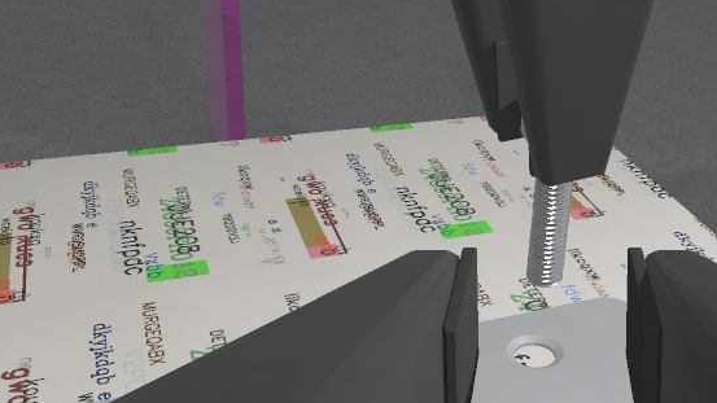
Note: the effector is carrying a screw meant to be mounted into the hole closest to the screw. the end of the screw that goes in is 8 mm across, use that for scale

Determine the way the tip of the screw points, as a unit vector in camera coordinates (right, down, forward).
[-0.08, 0.84, 0.53]
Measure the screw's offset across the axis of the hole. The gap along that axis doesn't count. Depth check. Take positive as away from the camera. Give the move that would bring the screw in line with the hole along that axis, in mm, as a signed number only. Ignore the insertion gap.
-0.9
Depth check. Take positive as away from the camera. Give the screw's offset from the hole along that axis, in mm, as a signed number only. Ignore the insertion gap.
+0.9
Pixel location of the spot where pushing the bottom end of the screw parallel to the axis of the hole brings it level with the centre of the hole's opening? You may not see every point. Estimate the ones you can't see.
(538, 349)
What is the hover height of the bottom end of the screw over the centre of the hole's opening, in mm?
18.8 mm
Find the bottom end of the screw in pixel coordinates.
(544, 276)
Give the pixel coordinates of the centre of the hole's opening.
(534, 351)
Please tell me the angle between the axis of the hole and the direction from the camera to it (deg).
55°
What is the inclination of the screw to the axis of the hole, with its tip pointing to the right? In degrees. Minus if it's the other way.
-1
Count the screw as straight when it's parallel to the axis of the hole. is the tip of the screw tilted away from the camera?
yes
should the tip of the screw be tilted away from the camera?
no
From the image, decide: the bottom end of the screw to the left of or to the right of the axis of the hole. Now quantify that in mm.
Right, 0.7 mm
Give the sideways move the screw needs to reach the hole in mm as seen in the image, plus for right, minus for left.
-0.7 mm
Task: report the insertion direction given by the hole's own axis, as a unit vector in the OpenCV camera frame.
[-0.07, 0.92, 0.39]
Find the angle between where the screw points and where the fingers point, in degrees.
9°
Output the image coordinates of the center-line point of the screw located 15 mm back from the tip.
(550, 220)
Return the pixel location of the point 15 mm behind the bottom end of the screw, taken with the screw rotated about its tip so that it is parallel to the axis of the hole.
(549, 214)
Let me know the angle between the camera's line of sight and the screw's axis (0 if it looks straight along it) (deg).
50°
